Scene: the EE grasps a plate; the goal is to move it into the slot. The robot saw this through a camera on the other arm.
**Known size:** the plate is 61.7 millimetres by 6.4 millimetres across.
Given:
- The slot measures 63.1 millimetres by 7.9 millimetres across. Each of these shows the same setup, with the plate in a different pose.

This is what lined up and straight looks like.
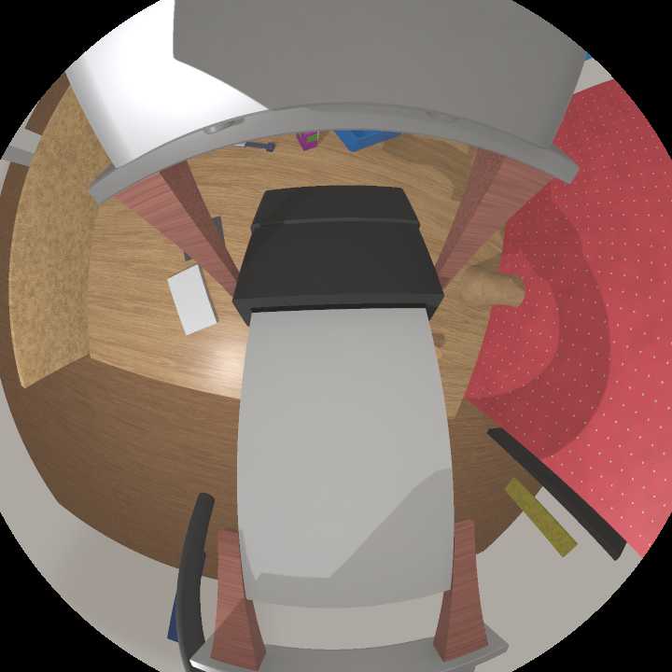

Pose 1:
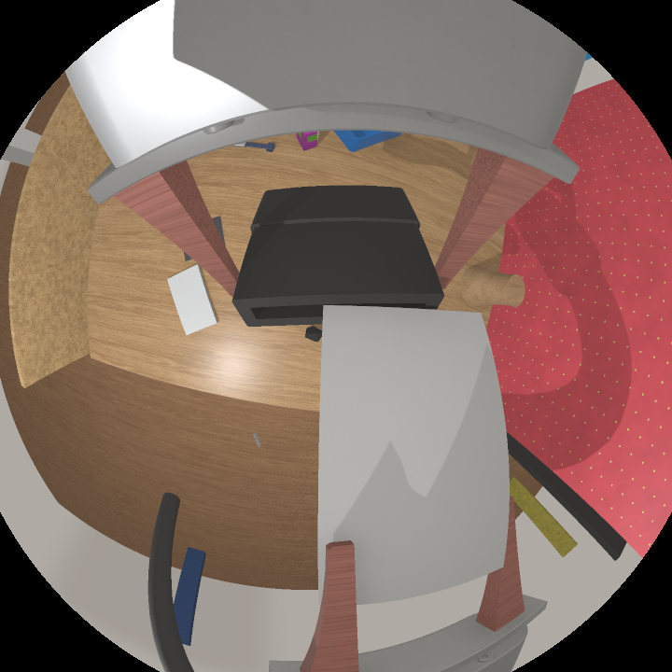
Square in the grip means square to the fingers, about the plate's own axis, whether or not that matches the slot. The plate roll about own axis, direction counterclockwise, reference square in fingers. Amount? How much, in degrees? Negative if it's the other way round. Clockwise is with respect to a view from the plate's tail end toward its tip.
9
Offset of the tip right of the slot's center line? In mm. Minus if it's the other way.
24.7
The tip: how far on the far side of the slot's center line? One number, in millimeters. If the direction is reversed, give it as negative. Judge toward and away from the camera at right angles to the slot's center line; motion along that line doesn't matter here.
5.5
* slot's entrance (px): (339, 310)
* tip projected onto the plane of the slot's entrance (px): (407, 309)

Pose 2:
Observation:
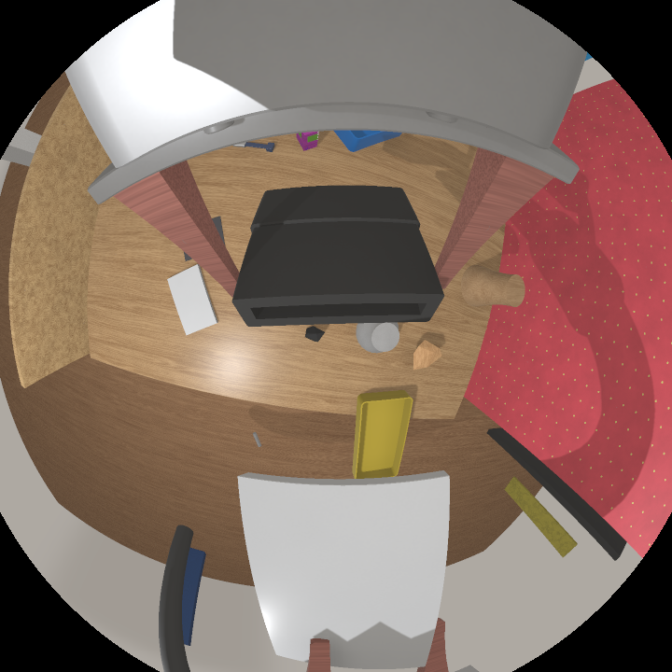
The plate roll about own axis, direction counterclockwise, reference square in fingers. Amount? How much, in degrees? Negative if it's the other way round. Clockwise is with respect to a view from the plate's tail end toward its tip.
18
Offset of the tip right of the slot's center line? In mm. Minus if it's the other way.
-2.7
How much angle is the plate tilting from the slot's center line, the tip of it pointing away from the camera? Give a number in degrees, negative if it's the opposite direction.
-8
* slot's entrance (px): (339, 310)
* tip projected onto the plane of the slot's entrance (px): (331, 310)

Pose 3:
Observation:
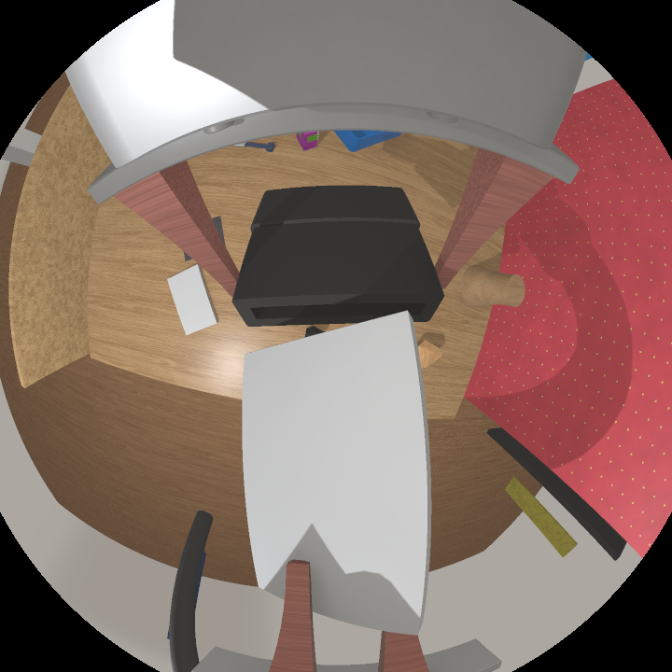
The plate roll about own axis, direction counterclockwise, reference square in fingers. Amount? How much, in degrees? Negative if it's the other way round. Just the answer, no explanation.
29
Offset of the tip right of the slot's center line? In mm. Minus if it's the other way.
-8.4
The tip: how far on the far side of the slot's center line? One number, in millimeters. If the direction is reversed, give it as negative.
-2.8
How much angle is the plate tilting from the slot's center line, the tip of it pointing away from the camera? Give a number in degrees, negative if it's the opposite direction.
-6
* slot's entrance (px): (339, 310)
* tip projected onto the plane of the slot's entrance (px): (315, 306)

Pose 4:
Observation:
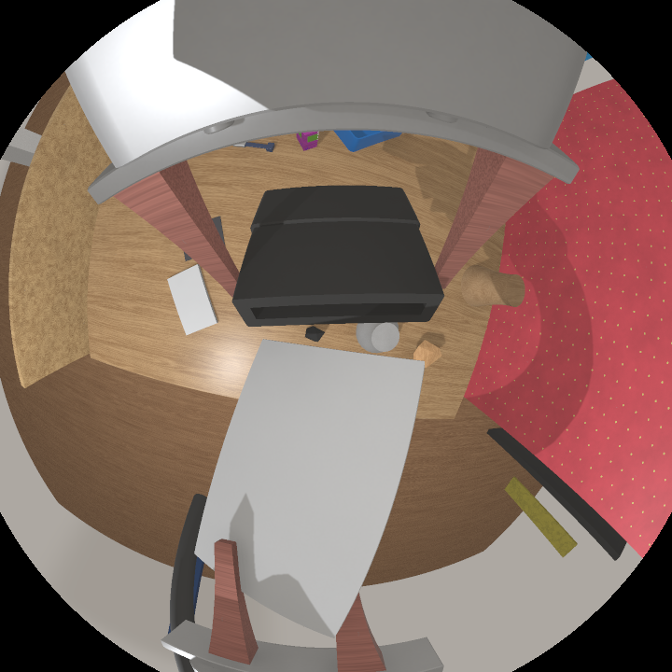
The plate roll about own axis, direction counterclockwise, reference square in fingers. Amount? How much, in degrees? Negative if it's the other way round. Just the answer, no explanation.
19
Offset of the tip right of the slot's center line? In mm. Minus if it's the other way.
-2.1
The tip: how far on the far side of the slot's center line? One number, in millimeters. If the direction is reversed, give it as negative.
5.6
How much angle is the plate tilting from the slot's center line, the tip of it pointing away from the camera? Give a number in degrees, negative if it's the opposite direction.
-2
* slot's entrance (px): (339, 310)
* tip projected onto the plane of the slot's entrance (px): (333, 318)

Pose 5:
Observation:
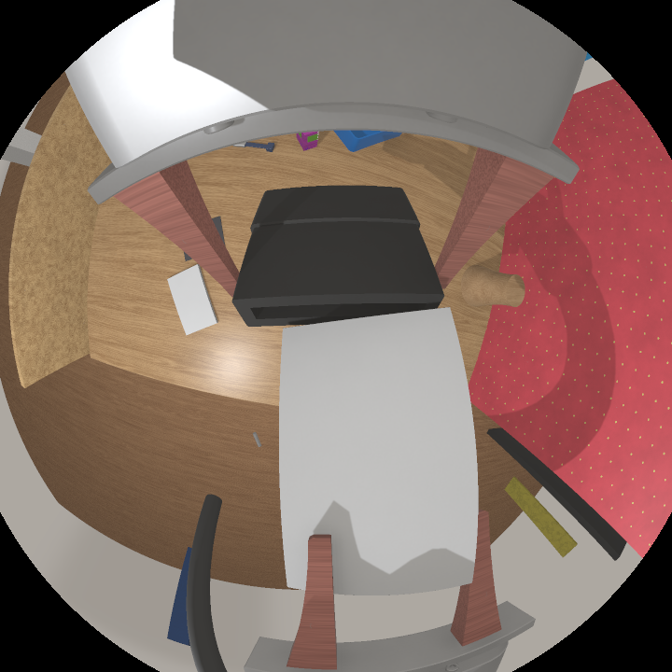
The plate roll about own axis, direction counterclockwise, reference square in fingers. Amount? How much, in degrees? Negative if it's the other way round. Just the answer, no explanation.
12
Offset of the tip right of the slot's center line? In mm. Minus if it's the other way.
9.2
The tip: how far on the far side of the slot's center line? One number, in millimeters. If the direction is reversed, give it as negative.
3.9
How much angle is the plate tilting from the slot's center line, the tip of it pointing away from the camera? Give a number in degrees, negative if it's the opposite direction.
-3
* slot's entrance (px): (339, 310)
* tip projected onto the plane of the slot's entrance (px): (365, 314)

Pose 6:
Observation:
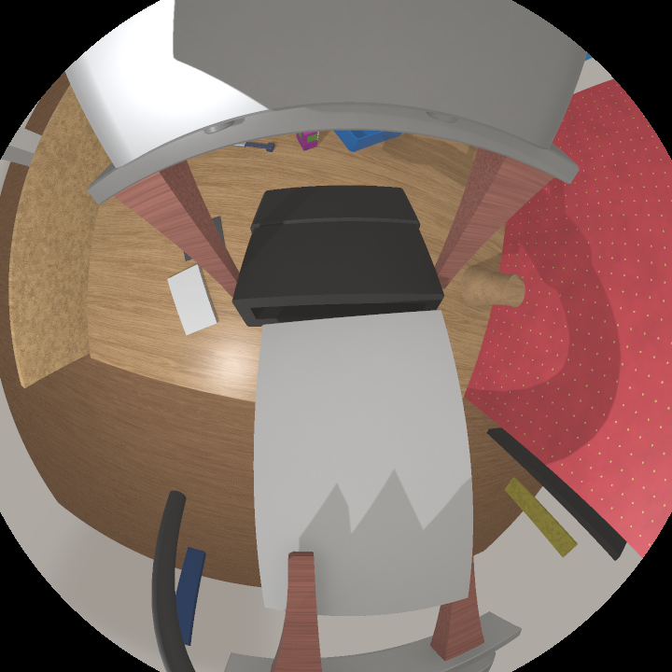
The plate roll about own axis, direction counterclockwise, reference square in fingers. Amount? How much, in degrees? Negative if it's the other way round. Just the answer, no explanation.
14
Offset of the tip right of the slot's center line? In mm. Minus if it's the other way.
4.3
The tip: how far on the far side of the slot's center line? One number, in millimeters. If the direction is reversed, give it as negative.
-0.8
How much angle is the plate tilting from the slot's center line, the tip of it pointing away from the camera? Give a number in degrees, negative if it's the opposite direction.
0
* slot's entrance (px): (339, 310)
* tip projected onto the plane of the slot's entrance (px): (351, 308)

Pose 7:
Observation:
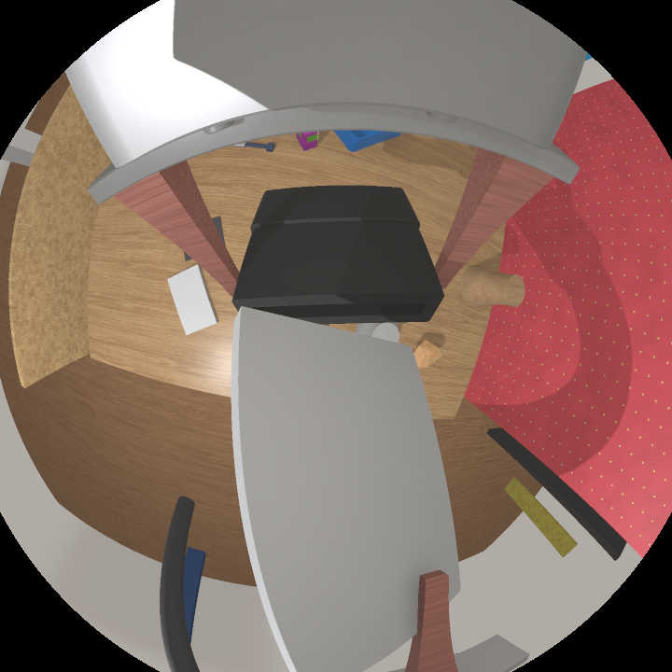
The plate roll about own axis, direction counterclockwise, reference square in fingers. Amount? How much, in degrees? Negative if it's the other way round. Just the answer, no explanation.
-31
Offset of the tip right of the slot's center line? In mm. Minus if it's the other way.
0.4
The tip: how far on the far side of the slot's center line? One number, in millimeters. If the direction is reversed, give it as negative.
-8.1
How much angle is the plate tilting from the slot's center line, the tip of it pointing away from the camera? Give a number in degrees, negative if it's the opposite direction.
1
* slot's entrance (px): (339, 310)
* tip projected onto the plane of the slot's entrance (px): (339, 296)
